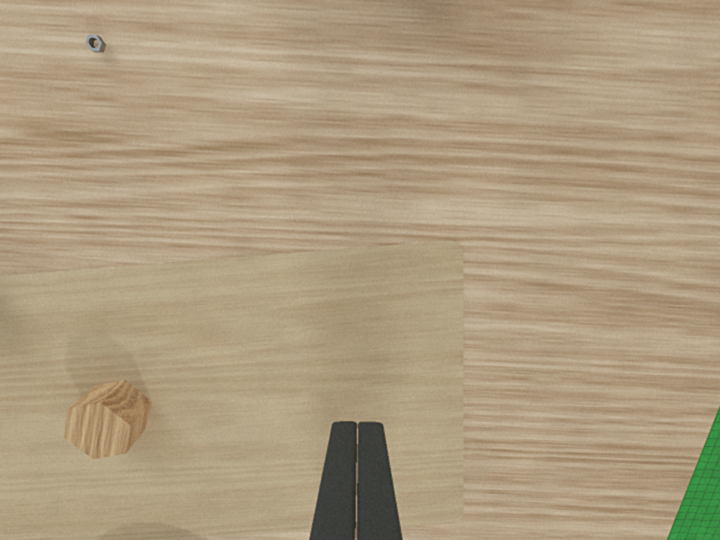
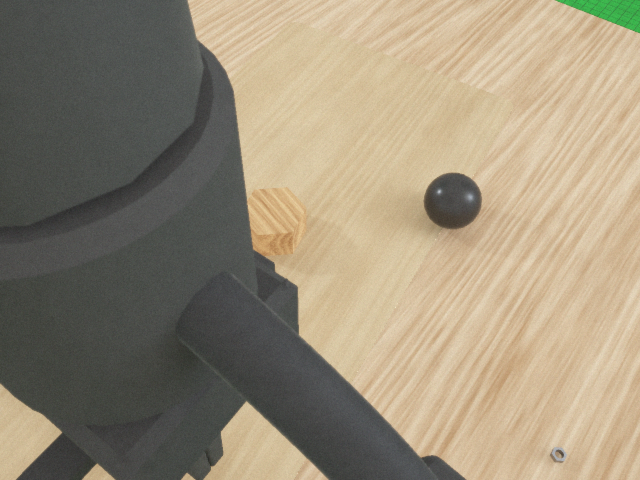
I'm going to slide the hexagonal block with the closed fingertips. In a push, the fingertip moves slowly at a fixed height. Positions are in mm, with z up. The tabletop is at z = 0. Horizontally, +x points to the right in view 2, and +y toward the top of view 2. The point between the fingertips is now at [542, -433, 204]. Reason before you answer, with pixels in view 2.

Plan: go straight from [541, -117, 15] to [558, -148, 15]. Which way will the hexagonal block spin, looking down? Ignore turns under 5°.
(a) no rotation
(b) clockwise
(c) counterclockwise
Center of mass: [273, 221]
Path: [268, 183] to [284, 208]
Looking along the push, its line passes 16 mm left of the center of mass.
Pushing on the left turns it clockwise.
Answer: b
